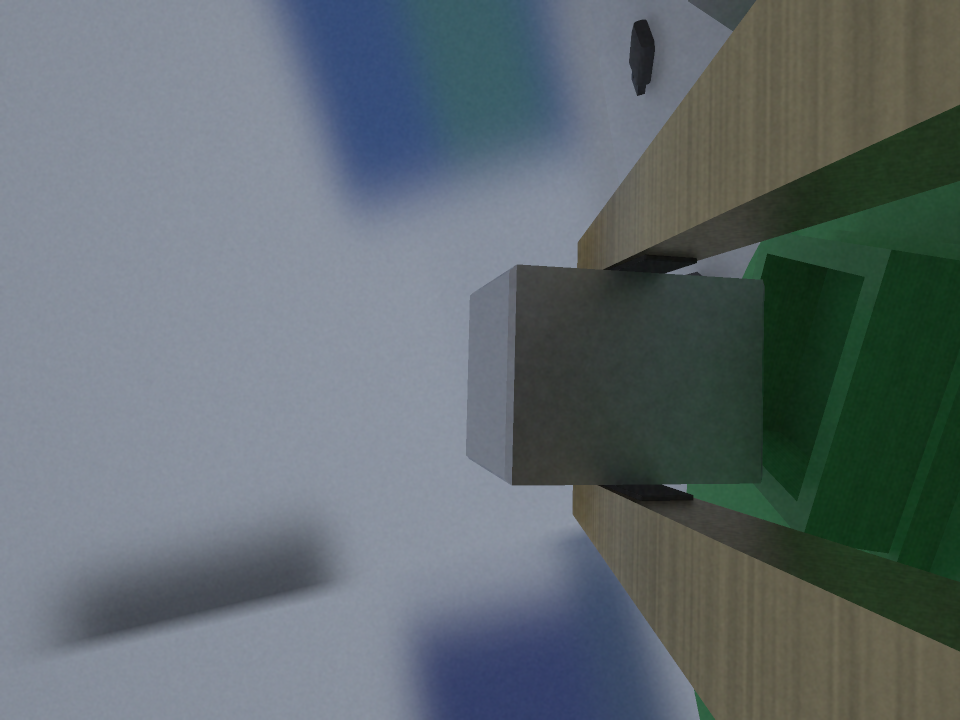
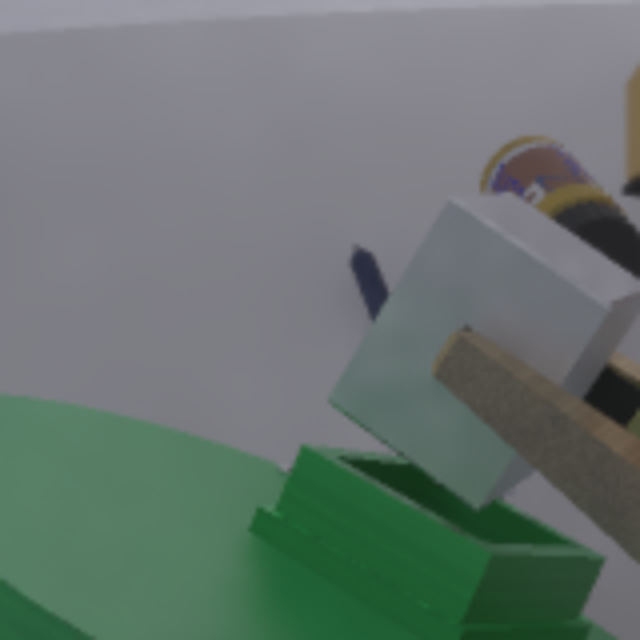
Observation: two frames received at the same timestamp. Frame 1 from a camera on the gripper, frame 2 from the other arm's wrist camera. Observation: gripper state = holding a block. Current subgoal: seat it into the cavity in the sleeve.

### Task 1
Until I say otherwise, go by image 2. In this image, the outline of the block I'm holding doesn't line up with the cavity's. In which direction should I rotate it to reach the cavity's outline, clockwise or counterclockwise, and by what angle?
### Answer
Clockwise, 17.3°.
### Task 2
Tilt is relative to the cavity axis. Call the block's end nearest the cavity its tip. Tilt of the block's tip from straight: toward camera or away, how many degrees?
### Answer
Away, 9.7°
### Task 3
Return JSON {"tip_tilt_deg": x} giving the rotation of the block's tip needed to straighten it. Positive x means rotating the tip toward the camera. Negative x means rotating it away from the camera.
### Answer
{"tip_tilt_deg": 9.7}
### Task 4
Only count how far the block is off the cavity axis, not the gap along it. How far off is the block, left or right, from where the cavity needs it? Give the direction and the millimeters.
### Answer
8.1 mm left
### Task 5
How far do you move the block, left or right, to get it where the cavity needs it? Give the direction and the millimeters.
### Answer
8.1 mm right
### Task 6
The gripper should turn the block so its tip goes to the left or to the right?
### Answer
So the tip goes to the right.
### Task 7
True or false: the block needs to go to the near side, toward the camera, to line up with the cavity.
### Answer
False
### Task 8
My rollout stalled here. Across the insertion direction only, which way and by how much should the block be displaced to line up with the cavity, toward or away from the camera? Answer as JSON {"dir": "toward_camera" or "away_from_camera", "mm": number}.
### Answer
{"dir": "away_from_camera", "mm": 2.1}
